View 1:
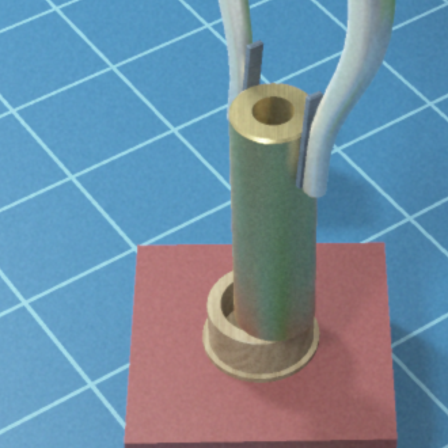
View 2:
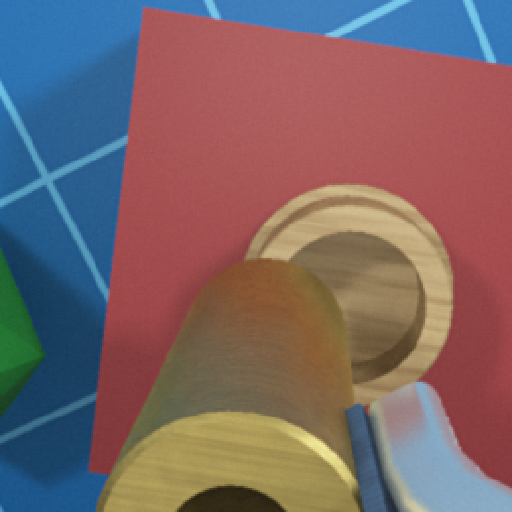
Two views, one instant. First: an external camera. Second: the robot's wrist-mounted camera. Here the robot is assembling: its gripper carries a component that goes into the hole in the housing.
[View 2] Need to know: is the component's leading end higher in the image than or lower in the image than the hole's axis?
lower

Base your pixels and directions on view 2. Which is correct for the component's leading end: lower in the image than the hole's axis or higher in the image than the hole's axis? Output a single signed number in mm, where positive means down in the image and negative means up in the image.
+2.8

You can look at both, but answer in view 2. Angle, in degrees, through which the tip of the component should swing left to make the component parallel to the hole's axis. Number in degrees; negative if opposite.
0
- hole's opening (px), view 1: (260, 302)
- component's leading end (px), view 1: (274, 310)
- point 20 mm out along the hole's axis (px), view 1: (260, 263)
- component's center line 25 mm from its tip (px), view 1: (274, 260)
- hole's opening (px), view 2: (348, 309)
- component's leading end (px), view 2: (265, 337)
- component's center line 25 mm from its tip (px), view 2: (259, 374)
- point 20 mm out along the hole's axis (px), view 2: (352, 333)
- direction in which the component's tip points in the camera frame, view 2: [0.05, -0.30, 0.95]
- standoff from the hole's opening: 11.7 mm
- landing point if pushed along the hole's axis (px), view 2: (267, 323)
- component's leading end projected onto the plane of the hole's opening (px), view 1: (275, 333)
